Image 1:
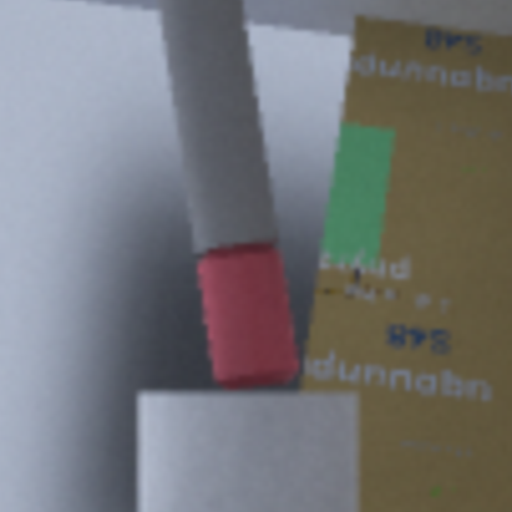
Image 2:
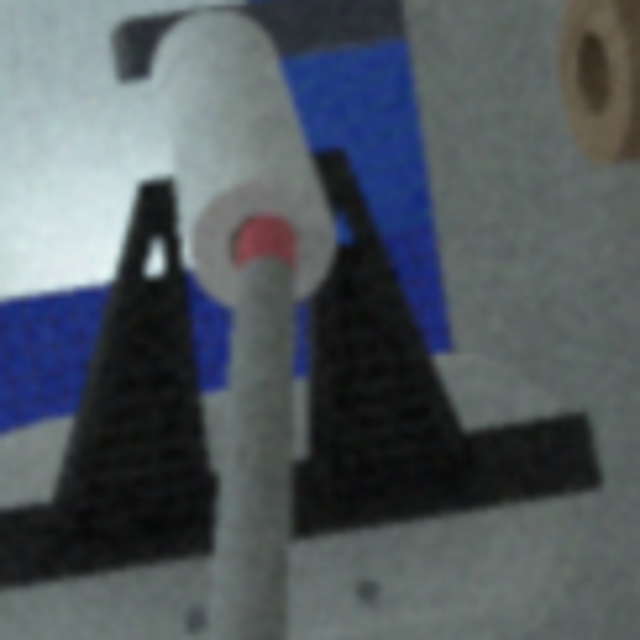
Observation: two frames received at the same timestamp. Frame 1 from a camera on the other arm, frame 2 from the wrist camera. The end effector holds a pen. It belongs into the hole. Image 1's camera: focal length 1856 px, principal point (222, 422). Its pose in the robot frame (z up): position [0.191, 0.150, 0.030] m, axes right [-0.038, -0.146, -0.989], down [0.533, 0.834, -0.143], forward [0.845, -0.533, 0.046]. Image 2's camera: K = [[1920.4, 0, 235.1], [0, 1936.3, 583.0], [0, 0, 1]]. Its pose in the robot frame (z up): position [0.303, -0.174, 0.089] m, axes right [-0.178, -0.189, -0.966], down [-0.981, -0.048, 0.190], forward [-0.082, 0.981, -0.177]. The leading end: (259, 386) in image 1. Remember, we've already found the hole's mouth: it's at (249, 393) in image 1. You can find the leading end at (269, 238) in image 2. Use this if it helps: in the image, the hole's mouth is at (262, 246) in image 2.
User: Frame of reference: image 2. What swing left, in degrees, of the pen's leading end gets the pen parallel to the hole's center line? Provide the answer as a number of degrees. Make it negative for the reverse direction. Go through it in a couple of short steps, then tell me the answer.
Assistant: Leading end at (269, 238)
50 mm back along its center line: (257, 455)
If it were straight, that would be at (331, 462)
The difference has a component of 69.2 px left
At about 9.63 px/mm, that's 69.2 / 9.63 = 7.2 mm
Its rear end leans asin(7.2 / 50) = 8° that way, so its leading end points right
Answer: 8
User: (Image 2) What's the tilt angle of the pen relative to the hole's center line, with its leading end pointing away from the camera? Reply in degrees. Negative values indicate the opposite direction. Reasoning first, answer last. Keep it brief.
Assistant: Leading end at (269, 238)
50 mm back along its center line: (257, 455)
If it were straight, that would be at (331, 462)
The difference has a component of 24.4 px towards the camera
At about 7.97 px/mm, that's 24.4 / 7.97 = 3.1 mm
Its rear end leans asin(3.1 / 50) = 4° that way, so its leading end points away from the camera
Answer: 4
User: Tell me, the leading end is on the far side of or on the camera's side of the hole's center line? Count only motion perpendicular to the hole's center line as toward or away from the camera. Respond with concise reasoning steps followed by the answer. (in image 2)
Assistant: Image 2: leading end at (269, 238), hole at (262, 246)
Image 1: leading end at (259, 386), hole at (249, 393)
Let g be the gap along the axis, d the offset away from image 2's camera, and s the offset to the right in image 2
s ≈ 1.0 mm
In image 2 it looks -0.8 mm out along the axis: 0.48 g + 0.88 d = -0.8
In image 1 it looks 0.6 mm out along the axis: 1.0 g = 0.6
Solving: g = 0.6 mm, d = -1.2 mm
Answer: Camera's side
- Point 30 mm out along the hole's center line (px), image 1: (249, 39)
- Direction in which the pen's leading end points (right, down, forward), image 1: [0.15, 0.99, -0.02]
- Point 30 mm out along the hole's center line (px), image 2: (296, 371)
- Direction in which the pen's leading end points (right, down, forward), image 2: [0.04, -0.59, 0.81]
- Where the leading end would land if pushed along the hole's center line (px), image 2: (268, 236)
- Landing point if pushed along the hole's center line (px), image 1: (259, 393)
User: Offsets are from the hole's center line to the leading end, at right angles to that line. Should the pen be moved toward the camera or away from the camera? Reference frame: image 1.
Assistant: toward the camera
